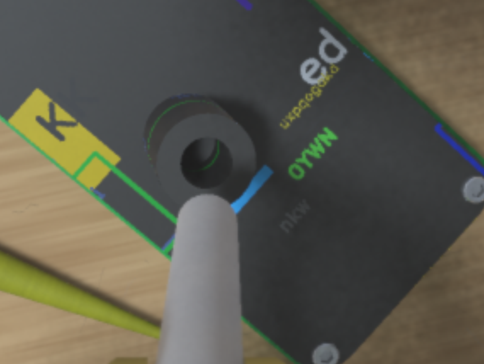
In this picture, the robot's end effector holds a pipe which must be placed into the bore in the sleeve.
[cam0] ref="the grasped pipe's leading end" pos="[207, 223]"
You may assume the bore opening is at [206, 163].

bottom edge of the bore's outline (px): [206, 188]
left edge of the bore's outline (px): [180, 163]
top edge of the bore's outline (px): [206, 137]
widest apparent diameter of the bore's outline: 53 px
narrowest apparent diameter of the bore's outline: 51 px
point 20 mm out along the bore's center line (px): [224, 188]
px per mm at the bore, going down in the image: 5.1
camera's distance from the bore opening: 19.3 cm
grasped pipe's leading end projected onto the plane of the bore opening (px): [181, 178]
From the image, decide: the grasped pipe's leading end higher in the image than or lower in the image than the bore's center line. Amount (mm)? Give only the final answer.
lower, 2.8 mm
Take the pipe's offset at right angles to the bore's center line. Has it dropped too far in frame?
Yes
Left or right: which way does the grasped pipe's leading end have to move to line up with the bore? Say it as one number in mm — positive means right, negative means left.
4.9
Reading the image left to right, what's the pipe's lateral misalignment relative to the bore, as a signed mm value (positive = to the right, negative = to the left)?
-4.9 mm
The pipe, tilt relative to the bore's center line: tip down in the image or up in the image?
up
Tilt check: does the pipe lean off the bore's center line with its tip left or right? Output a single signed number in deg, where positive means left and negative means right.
-10
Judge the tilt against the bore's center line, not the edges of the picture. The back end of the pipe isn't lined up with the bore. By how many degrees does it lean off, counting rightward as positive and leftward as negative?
-10°
